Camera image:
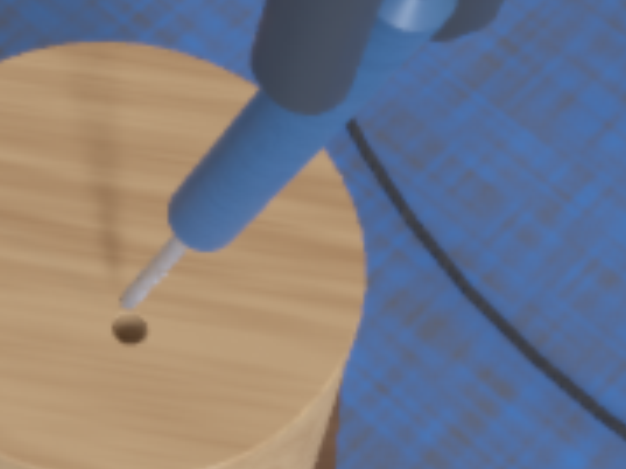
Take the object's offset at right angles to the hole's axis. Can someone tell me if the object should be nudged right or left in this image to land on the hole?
It should be nudged right.
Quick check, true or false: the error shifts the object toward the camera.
False
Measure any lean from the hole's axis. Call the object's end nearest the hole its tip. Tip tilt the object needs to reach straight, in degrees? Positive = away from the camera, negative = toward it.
-12°
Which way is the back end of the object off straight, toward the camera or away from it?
Toward the camera, by 12°.
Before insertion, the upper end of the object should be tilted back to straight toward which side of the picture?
Left
